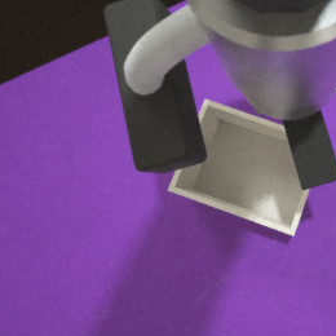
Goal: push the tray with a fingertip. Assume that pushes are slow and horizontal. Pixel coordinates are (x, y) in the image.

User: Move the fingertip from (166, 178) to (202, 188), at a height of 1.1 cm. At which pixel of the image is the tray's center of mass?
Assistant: (252, 168)

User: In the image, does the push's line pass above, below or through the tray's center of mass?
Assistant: Below it

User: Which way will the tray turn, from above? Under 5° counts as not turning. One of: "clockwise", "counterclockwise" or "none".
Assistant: counterclockwise
